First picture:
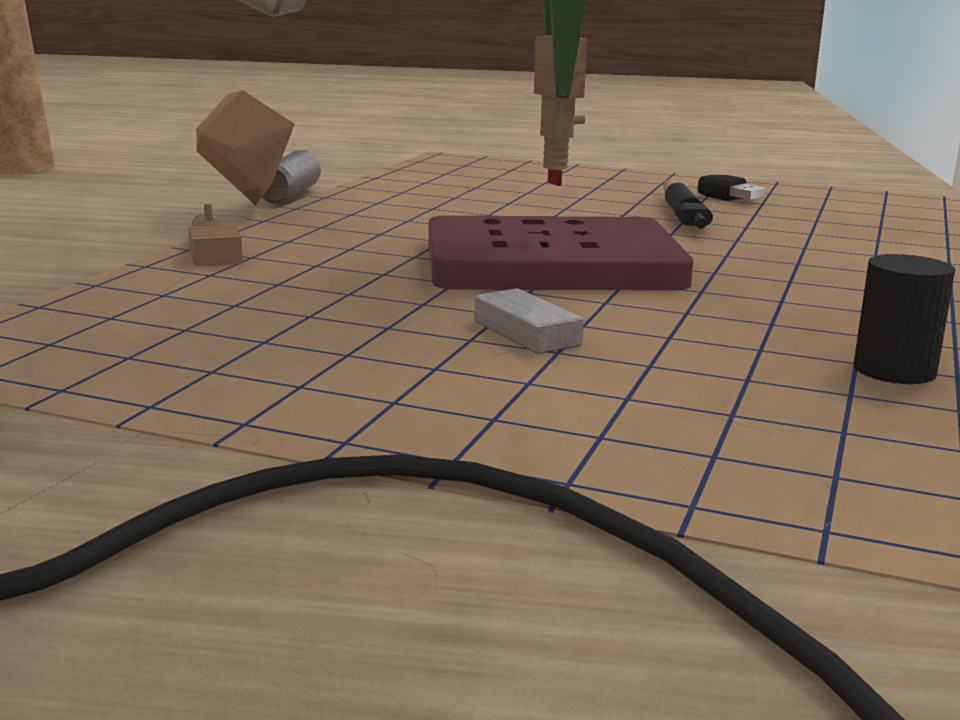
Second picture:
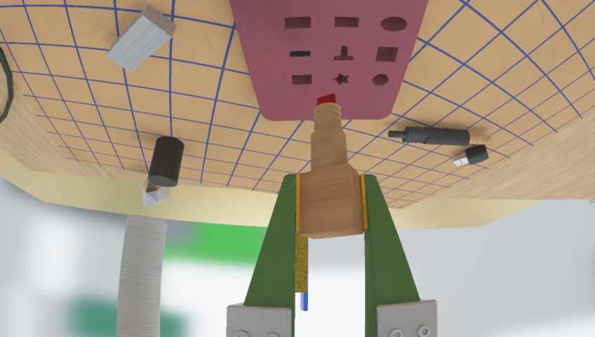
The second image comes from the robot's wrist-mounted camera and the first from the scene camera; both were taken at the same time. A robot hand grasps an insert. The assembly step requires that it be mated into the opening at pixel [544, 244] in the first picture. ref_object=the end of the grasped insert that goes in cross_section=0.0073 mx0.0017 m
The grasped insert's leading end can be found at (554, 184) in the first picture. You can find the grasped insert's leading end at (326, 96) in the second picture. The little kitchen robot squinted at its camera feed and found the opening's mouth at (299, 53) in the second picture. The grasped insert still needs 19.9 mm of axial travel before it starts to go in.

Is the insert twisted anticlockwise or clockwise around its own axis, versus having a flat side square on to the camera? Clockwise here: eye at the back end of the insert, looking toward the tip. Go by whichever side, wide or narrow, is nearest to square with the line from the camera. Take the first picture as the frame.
anticlockwise
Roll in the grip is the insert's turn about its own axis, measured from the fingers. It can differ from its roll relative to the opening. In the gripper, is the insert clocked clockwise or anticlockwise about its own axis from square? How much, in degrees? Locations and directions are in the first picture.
29° anticlockwise
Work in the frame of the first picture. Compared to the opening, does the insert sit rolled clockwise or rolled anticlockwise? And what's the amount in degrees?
27° anticlockwise
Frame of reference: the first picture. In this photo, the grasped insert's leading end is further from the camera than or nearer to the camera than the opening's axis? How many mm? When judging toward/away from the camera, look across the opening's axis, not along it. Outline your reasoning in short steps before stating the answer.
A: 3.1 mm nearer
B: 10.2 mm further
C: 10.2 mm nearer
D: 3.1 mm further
The first picture: tip at (554, 184), opening at (544, 244)
The second picture: tip at (326, 96), opening at (299, 53)
Let g be the gap along the axis, d the offset away from the first picture's camera, and s the offset to the right in the first picture
s ≈ 2.6 mm
In the first picture it looks 21.8 mm out along the axis: 0.97 g + 0.24 d = 21.8
In the second picture it looks 10.0 mm across the axis (right is positive): 1.0 d - 0.08 s = 10.0
Solving: g = 19.9 mm, d = 10.2 mm
Answer: B
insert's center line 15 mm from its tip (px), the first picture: (556, 142)
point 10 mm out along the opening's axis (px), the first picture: (545, 217)
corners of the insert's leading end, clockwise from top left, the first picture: (546, 182), (550, 182), (562, 185), (558, 186)
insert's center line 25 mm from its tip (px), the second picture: (329, 156)
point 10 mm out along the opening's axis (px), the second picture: (299, 71)
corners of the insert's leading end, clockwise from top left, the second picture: (316, 98), (334, 92), (335, 95), (318, 100)
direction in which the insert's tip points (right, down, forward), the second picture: [0.01, -0.91, 0.41]
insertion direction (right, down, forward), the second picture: [0.01, -0.91, 0.41]
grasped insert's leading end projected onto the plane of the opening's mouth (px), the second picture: (323, 60)
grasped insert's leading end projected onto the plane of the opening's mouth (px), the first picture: (551, 238)
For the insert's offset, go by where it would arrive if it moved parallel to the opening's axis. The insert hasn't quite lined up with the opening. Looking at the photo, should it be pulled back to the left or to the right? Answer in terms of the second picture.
It should be pulled back to the left.
